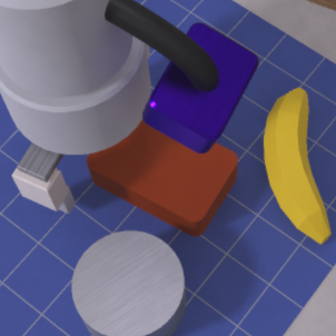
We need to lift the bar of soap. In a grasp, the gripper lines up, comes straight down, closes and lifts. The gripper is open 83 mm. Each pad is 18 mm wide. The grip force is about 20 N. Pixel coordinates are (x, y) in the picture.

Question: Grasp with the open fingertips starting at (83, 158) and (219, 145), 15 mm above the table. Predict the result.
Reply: A finger hits the bar of soap on the way in.
